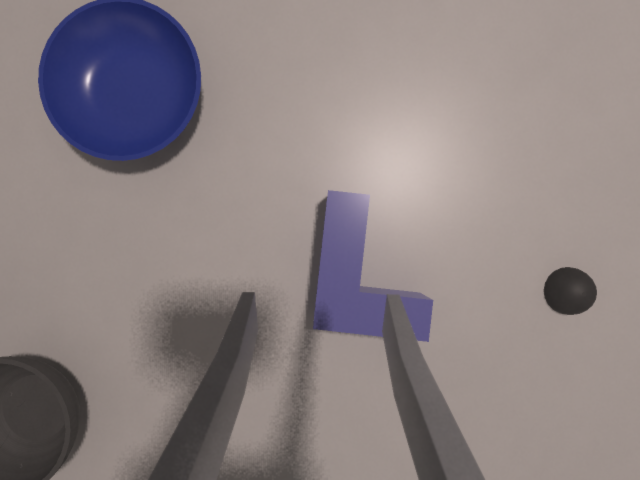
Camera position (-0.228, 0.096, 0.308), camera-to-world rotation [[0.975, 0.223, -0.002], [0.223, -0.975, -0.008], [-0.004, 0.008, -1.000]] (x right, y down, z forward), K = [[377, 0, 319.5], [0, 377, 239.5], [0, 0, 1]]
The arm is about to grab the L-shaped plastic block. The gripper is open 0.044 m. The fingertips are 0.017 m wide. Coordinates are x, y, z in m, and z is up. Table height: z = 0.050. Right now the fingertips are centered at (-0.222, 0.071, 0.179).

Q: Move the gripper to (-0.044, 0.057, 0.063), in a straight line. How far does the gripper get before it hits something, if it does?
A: All the way
